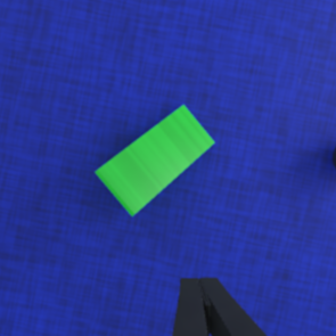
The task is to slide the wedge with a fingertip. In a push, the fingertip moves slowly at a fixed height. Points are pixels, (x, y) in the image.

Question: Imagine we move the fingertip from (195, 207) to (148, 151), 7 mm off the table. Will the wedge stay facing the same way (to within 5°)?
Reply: No.
